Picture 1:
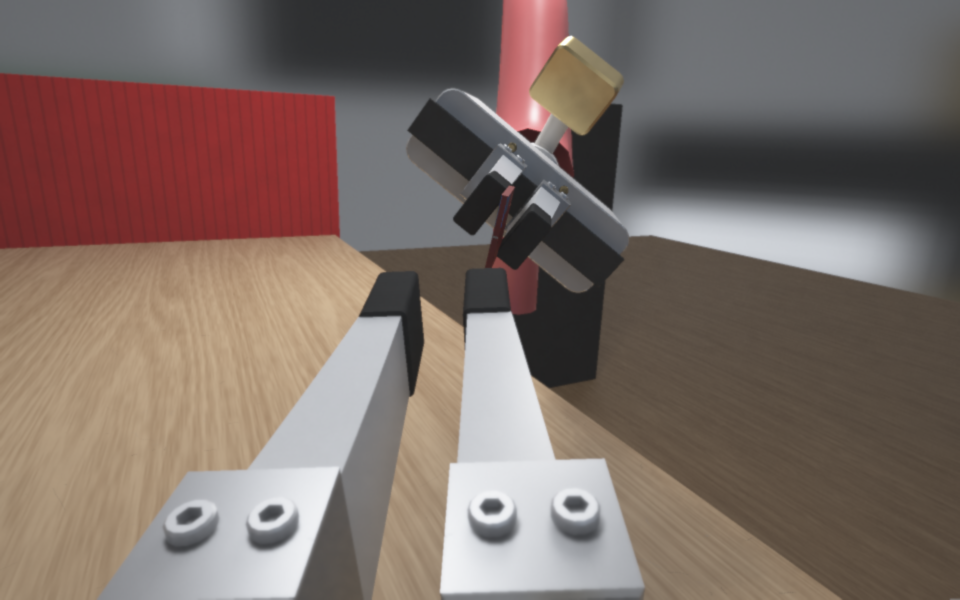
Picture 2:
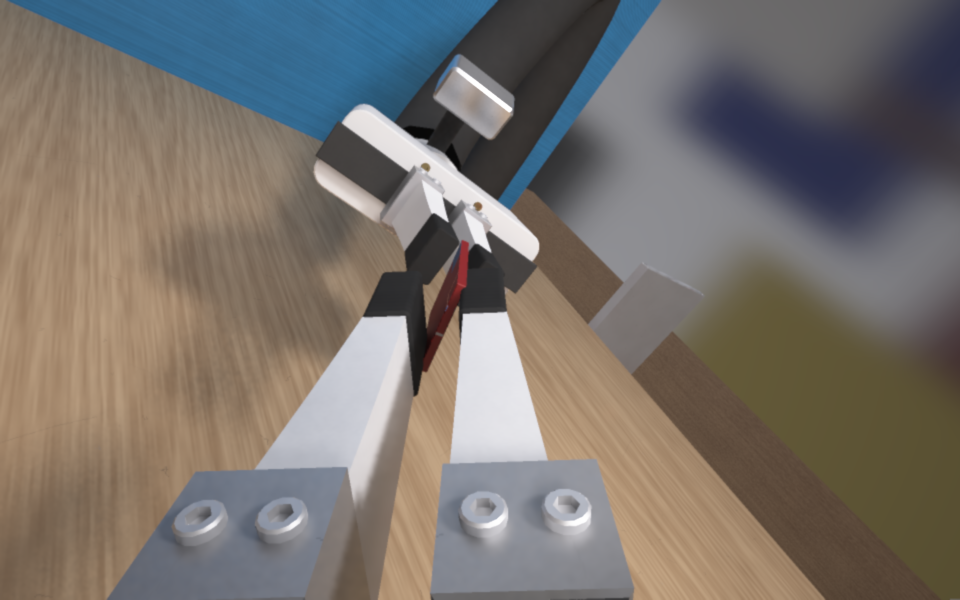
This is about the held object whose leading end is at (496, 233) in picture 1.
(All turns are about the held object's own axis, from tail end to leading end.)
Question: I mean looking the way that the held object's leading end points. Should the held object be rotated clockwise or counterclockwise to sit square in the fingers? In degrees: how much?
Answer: 26° counterclockwise
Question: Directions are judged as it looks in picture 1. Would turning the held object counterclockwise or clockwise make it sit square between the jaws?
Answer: clockwise
